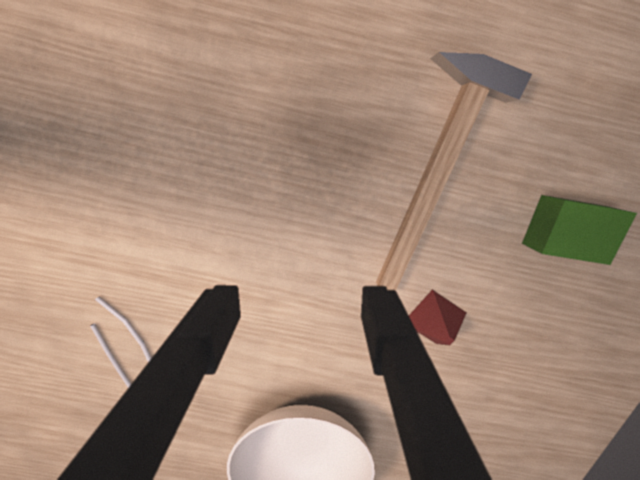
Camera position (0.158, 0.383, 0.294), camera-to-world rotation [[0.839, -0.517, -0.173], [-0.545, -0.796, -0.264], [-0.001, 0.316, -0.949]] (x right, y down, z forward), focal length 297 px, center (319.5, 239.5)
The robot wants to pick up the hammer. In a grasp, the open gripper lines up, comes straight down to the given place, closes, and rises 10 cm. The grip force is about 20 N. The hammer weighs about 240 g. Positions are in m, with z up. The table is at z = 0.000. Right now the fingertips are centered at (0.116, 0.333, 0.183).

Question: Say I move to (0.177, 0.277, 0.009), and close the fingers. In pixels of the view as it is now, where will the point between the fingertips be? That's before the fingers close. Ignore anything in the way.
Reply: (393, 224)

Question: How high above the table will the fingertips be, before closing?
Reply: 0.009 m

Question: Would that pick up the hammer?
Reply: No
